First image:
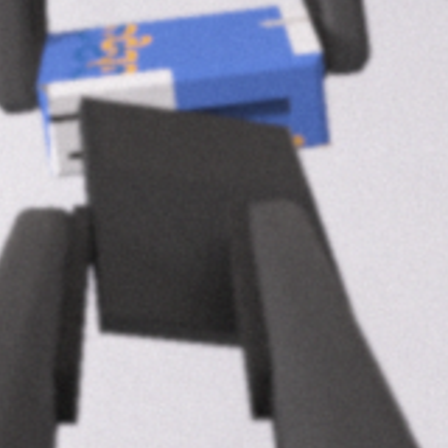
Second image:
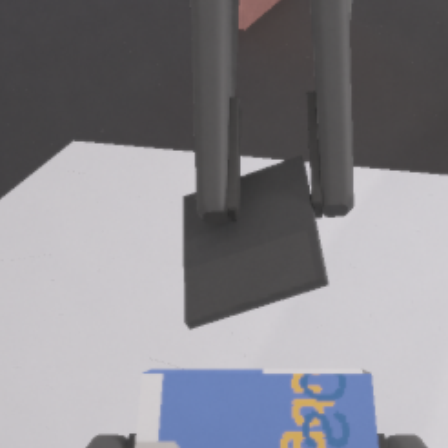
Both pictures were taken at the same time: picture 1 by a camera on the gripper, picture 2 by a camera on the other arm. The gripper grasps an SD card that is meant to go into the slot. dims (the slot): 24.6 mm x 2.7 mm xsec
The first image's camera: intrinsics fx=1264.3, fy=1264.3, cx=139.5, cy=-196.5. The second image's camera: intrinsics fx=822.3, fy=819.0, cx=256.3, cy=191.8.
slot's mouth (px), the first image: (189, 119)
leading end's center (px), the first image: (184, 117)
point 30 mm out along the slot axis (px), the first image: (200, 249)
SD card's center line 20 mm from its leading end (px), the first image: (213, 244)
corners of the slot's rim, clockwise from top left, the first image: (85, 121), (290, 96), (292, 117), (88, 142)
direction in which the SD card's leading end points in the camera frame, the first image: [-0.10, -0.38, 0.92]
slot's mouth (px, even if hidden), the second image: (253, 383)
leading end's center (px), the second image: (255, 304)
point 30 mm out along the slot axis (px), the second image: (254, 225)
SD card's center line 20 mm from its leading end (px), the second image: (247, 221)
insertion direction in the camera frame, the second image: [0.00, 0.80, -0.60]
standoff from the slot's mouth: 11.0 mm
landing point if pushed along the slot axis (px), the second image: (255, 368)
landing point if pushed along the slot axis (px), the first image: (181, 79)
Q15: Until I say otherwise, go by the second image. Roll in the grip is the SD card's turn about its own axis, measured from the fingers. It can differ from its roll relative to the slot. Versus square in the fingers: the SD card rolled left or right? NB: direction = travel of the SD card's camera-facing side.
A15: left
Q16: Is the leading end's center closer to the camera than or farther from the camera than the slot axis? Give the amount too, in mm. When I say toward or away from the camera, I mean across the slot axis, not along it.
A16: 5.2 mm closer
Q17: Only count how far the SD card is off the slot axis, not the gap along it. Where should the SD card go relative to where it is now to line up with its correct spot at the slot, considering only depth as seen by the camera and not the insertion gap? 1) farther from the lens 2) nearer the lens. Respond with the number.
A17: 1
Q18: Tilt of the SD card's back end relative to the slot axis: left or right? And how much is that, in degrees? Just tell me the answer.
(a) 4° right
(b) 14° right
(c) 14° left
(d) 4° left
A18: d
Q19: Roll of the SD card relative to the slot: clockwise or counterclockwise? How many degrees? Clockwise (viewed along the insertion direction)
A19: 21° clockwise
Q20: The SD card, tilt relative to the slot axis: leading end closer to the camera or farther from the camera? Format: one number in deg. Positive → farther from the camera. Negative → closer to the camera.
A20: -13
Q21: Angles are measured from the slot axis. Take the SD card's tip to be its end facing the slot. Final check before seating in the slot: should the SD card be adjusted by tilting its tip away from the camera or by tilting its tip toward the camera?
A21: It should be adjusted by tilting its tip 13° away from the camera.
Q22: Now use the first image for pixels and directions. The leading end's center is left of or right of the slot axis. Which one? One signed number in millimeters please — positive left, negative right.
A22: 0.5
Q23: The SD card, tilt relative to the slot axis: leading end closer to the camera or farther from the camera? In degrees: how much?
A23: 13° closer
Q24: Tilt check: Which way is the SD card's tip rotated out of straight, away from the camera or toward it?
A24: The tip is rotated 13° toward the camera.
